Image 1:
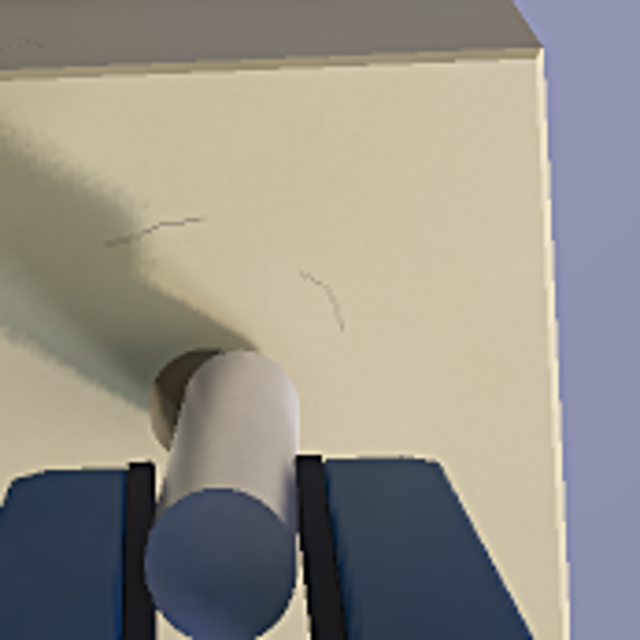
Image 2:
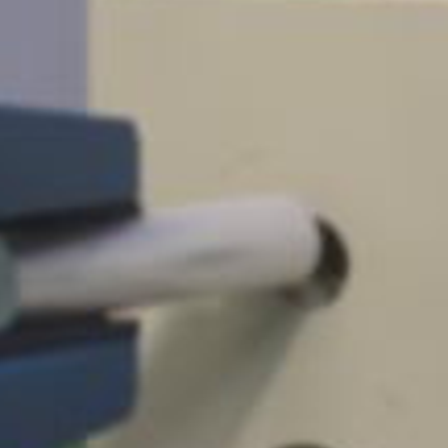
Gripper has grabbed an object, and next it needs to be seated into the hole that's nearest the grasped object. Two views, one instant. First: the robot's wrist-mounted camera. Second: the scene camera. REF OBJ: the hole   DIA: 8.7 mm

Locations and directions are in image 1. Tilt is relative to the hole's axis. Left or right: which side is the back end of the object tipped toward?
Left

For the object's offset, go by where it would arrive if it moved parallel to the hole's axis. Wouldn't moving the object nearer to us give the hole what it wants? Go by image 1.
No

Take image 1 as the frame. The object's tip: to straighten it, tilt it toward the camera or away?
Toward, by 9°.

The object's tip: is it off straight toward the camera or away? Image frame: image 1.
Away, by 9°.

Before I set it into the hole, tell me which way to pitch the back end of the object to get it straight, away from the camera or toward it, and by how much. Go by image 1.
Away from the camera by 9°

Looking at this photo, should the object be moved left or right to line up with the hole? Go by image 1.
It should be moved left.

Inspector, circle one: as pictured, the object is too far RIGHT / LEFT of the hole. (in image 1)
Right

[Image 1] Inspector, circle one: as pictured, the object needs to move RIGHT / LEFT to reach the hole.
Left
